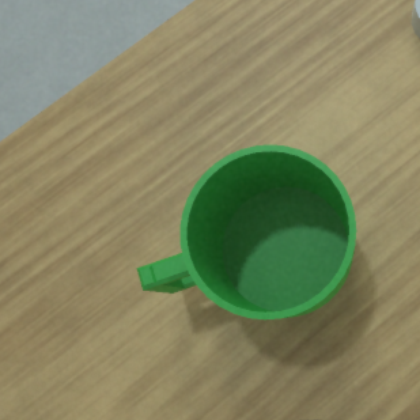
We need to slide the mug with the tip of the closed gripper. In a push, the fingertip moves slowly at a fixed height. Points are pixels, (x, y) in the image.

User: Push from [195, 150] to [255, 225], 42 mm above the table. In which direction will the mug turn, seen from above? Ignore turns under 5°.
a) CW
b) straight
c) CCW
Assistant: b
